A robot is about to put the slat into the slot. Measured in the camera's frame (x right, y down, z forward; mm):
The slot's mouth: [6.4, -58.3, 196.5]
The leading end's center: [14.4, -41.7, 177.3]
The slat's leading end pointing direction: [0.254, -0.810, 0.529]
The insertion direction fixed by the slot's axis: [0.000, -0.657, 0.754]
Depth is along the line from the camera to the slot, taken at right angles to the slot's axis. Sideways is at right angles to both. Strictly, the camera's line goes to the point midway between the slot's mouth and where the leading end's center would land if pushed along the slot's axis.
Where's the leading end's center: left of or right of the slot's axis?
Right
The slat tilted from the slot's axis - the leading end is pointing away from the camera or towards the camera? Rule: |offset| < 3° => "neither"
Towards
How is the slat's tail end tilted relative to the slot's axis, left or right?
Left
